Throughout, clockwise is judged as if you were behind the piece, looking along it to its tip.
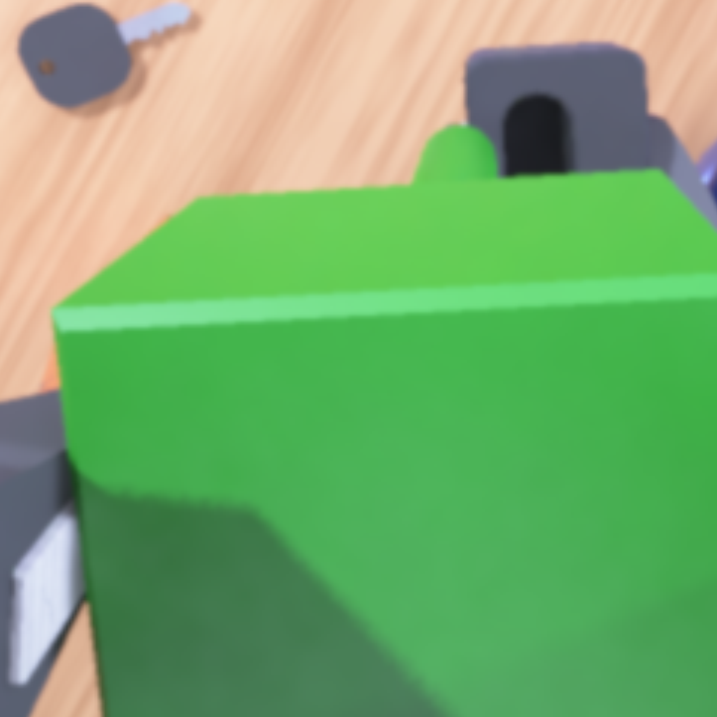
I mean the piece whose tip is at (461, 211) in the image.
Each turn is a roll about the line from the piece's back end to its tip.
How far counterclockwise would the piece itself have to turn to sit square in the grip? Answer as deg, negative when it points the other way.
-9
